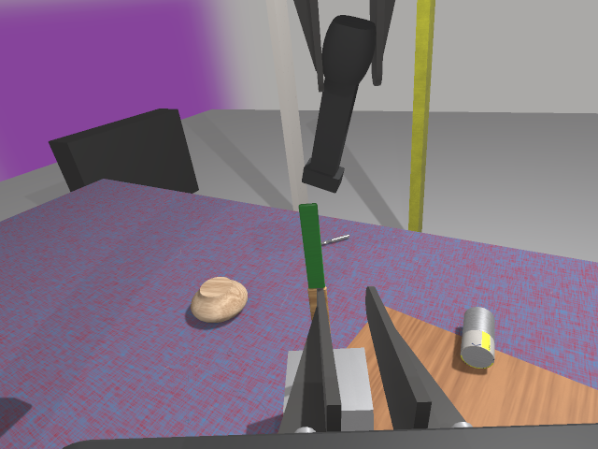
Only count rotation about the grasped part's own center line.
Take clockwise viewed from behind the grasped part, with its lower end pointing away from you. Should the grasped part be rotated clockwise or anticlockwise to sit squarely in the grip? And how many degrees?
anticlockwise, 19.8°
